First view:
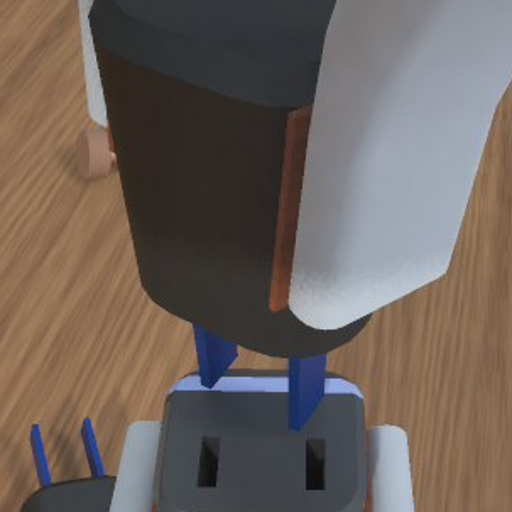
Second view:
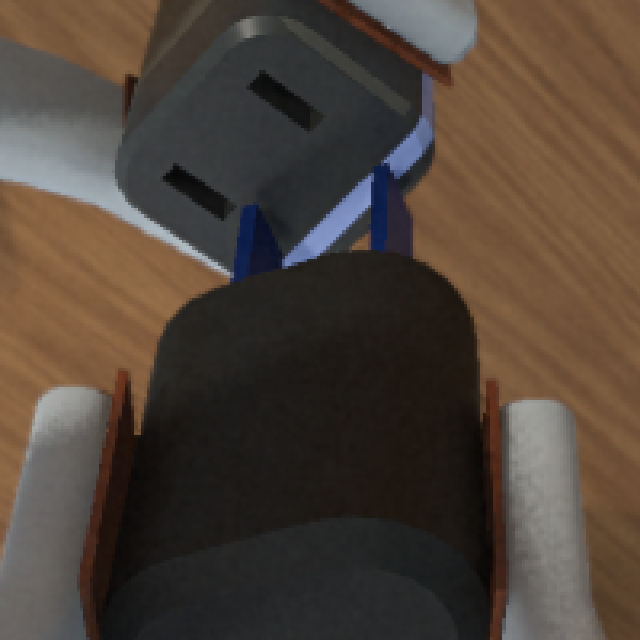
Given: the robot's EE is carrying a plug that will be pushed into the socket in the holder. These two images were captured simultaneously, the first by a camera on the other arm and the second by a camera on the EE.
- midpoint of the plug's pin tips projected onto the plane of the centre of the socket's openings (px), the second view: (328, 204)
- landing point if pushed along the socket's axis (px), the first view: (262, 396)
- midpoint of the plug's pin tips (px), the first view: (262, 392)
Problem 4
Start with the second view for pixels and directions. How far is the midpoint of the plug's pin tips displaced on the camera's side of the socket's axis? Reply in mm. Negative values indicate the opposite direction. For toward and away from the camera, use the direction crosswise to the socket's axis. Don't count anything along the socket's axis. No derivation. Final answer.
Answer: -5
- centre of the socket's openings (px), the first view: (262, 462)
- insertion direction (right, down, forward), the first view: [0.00, 0.63, 0.78]
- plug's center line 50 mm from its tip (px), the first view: (245, 23)
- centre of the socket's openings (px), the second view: (242, 148)
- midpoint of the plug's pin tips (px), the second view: (327, 209)
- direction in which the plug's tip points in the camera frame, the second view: [0.00, -0.58, 0.81]
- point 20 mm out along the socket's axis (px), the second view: (220, 280)
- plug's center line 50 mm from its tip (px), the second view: (295, 629)
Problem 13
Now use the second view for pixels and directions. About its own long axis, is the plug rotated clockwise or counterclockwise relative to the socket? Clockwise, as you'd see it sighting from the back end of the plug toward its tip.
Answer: clockwise
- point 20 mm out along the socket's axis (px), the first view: (256, 358)
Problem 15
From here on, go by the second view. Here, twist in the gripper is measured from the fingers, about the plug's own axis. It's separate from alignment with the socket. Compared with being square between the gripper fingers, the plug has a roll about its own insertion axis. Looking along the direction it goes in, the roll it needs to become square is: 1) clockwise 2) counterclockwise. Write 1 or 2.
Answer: 1
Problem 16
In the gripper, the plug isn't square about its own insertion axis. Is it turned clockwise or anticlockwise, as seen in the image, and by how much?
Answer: anticlockwise, 22°
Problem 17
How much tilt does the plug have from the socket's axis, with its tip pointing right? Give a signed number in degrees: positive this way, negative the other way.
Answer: 0
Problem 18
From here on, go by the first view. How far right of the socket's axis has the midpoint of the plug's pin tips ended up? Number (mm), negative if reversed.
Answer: 0
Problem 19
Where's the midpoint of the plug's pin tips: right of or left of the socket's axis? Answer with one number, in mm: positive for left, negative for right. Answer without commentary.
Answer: 0
